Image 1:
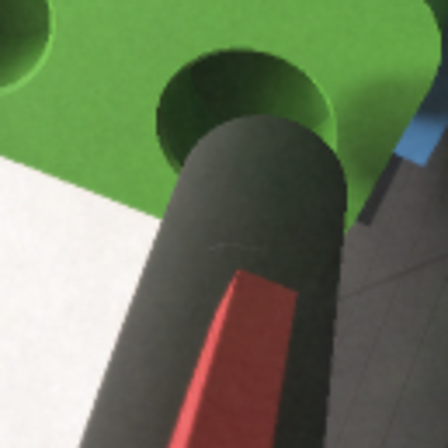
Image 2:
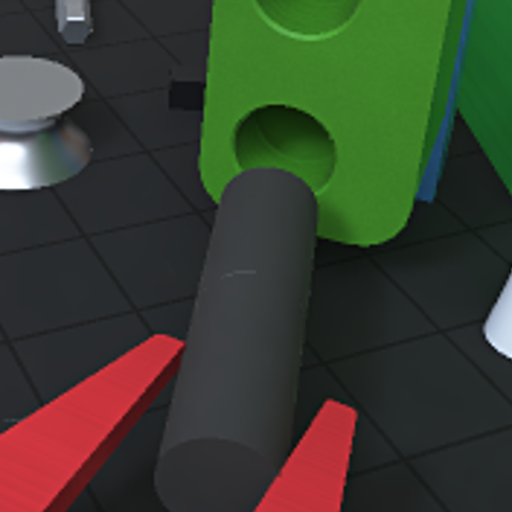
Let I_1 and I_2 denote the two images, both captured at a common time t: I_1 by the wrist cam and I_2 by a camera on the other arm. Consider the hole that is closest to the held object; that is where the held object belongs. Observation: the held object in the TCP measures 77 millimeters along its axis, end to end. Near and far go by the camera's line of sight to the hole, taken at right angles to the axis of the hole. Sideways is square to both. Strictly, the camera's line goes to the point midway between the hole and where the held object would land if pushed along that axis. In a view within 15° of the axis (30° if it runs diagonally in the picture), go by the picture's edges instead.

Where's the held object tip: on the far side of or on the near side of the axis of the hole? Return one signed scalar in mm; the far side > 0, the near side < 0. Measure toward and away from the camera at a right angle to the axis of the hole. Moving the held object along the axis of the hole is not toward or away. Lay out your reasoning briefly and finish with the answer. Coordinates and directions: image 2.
Image 2: leading end at (268, 209), hole at (283, 154)
Image 1: leading end at (262, 194), hole at (245, 129)
Let g be the gap along the axis, d the offset away from image 2's camera, and s the offset to the right in image 2
s ≈ 2.6 mm
In image 2 it looks 11.0 mm out along the axis: 0.54 g + 0.84 d - 0.01 s = 11.0
In image 1 it looks 4.5 mm across the axis (right is positive): 0.93 d + 0.37 s = 4.5
Solving: g = 14.5 mm, d = 3.8 mm
=> 3.8
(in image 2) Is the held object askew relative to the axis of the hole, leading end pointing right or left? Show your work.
Leading end at (268, 209)
50 mm back along its center line: (239, 371)
If it were straight, that would be at (190, 359)
The difference has a component of 48.9 px right
At about 5.95 px/mm, that's 48.9 / 5.95 = 8.2 mm
Its tail end leans asin(8.2 / 50) = 9° that way, so its leading end points left
=> Left
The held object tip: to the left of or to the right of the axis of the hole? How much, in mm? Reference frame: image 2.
Right, 2.6 mm
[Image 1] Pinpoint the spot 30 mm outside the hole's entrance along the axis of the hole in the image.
(197, 264)
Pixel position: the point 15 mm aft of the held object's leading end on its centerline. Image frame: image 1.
(249, 248)
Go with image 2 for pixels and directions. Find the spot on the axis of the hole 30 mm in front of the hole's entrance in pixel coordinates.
(242, 230)
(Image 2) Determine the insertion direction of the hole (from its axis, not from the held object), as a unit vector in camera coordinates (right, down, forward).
[0.37, -0.48, 0.80]
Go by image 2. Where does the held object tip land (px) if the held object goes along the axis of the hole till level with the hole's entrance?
(287, 173)
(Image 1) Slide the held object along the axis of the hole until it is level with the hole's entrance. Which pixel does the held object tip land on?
(281, 134)
